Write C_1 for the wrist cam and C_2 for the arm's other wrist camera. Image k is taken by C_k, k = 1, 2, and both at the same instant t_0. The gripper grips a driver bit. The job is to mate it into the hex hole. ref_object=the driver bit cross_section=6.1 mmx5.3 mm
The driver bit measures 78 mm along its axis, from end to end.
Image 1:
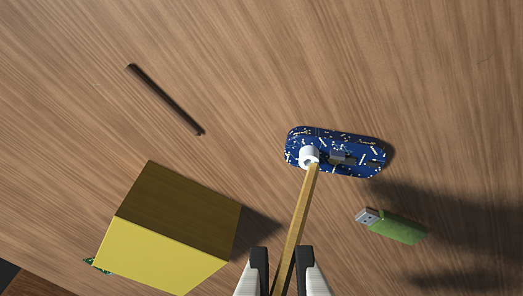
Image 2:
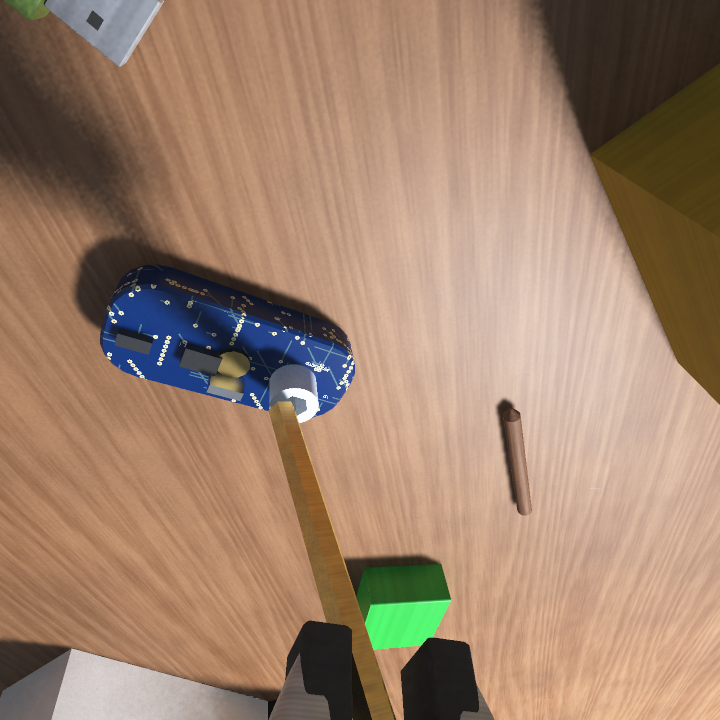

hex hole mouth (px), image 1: (308, 162)
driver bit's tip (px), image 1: (314, 165)
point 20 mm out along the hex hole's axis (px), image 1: (308, 191)
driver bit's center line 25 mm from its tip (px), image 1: (304, 201)
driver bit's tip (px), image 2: (281, 409)
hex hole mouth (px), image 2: (294, 406)
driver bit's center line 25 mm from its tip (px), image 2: (309, 502)
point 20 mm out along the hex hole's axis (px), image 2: (297, 476)
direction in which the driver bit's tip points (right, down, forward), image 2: [-0.32, -0.63, 0.71]
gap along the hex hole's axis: 1.7 mm
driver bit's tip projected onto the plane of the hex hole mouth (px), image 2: (281, 403)
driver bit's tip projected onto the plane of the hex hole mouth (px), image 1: (314, 163)

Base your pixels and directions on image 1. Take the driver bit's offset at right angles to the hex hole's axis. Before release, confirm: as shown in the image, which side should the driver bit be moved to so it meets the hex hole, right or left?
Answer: Left

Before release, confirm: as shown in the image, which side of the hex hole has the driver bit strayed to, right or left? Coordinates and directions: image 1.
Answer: Right

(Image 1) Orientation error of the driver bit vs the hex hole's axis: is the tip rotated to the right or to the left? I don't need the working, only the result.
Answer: right

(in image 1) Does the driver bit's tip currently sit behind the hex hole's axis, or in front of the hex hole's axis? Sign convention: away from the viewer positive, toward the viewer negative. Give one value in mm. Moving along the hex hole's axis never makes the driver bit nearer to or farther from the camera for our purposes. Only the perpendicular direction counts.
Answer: 0.4

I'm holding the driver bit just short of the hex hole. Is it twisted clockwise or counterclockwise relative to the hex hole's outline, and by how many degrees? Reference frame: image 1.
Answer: Counterclockwise, 10 degrees.
